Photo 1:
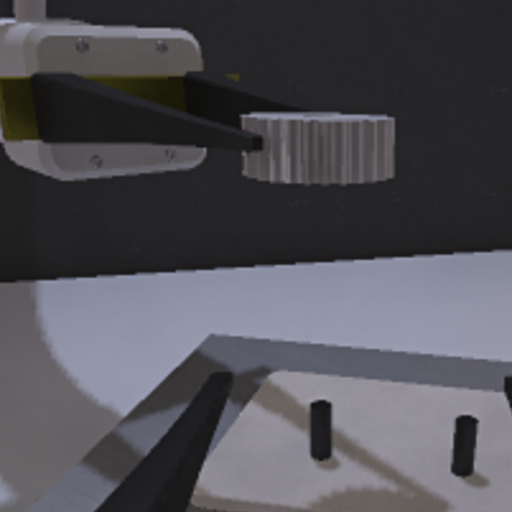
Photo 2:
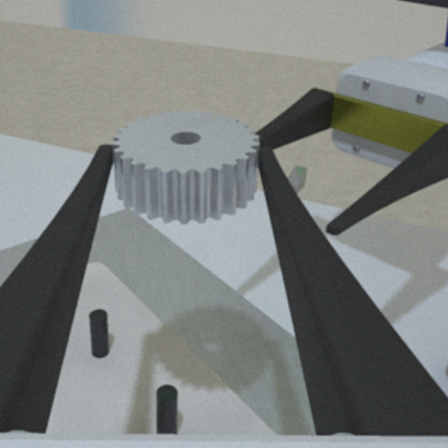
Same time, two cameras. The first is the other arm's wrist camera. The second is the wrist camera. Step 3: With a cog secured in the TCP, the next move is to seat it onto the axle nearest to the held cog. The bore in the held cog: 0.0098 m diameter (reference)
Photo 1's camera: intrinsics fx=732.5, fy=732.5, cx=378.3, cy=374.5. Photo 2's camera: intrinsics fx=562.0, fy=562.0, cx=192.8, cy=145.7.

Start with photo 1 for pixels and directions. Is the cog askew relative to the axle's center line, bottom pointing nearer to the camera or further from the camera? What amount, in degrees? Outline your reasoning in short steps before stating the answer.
If it were straight, the cog would be seen about 81° from end-on
It's seen about 83° from end-on
Its back end leans 83 - 81 = 2° further from the camera, so its bottom points nearer to the camera
Answer: 2° nearer

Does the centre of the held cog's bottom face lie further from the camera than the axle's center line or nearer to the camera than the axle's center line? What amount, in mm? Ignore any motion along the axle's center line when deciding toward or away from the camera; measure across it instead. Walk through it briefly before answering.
Photo 1: bottom at (318, 174), axle at (320, 405)
Photo 2: bottom at (186, 185), axle at (166, 393)
Let g be the gap along the axis, d the offset away from photo 1's camera, and s the offset to the right in photo 1
s ≈ -0.5 mm
In photo 1 it looks 72.4 mm out along the axis: 0.89 g + 0.45 d = 72.4
In photo 2 it looks 63.1 mm out along the axis: 0.68 g - 0.55 d + 0.49 s = 63.1
Solving: g = 85.9 mm, d = -9.0 mm
Answer: 9.0 mm nearer
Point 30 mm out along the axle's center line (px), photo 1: (320, 330)
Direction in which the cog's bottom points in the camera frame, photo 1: [-0.02, 0.93, 0.37]
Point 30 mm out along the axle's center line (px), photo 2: (167, 331)
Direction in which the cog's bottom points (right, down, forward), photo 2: [0.01, 0.90, 0.44]
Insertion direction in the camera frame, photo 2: [-0.02, 0.92, 0.40]
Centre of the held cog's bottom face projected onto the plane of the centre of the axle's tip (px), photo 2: (183, 379)
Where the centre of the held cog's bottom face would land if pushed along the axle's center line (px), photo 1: (319, 416)

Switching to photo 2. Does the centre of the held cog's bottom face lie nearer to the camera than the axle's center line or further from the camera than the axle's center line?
Further
